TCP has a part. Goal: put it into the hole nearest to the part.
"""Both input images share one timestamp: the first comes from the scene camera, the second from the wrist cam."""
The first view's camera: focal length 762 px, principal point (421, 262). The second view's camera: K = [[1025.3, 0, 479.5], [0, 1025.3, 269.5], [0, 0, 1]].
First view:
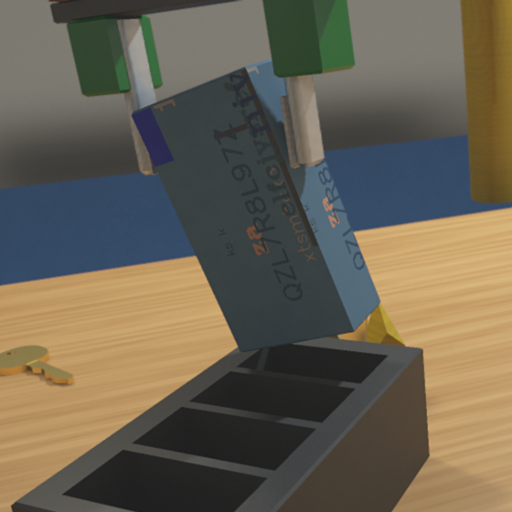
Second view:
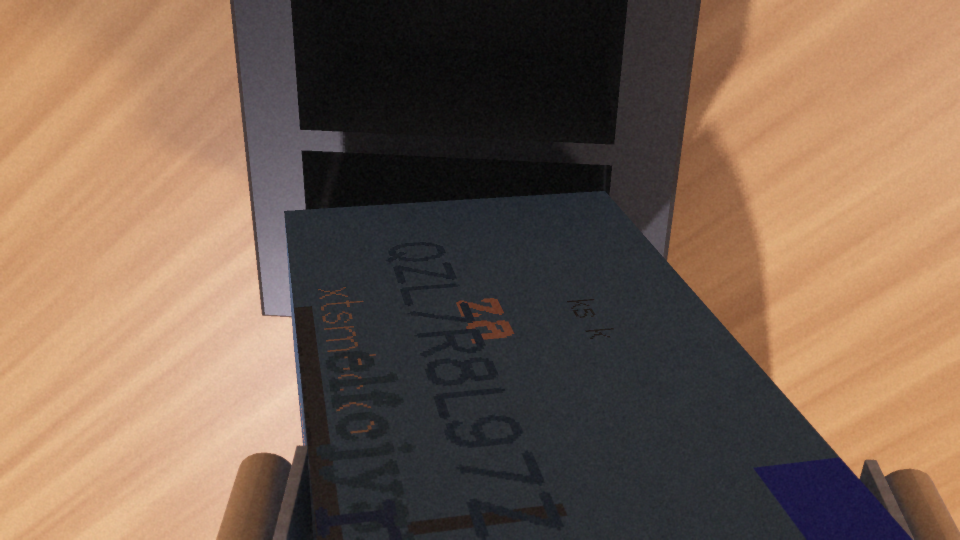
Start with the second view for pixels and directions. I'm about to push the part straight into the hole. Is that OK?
Not yet. Tilt the part's back end 15 deg left and 7 deg farther from the camera, pivoting on its leading end. Move the part 1.3 mm closer to the camera. Then slide it straight in.
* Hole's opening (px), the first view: (312, 361)
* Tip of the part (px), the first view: (311, 328)
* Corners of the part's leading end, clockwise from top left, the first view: (244, 352), (273, 325), (378, 305), (353, 332)
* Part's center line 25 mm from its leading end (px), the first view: (281, 260)
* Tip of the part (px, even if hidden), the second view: (448, 265)
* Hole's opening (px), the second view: (455, 222)
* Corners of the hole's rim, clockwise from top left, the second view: (301, 150), (612, 165), (600, 289), (310, 274)
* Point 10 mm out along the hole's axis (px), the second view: (448, 253)
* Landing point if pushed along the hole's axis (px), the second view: (455, 229)
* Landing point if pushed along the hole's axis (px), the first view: (314, 359)
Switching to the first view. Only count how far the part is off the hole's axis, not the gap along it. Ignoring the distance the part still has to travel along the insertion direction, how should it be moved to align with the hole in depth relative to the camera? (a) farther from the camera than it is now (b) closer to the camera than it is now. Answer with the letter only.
b
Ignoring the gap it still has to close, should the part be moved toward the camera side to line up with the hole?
Yes
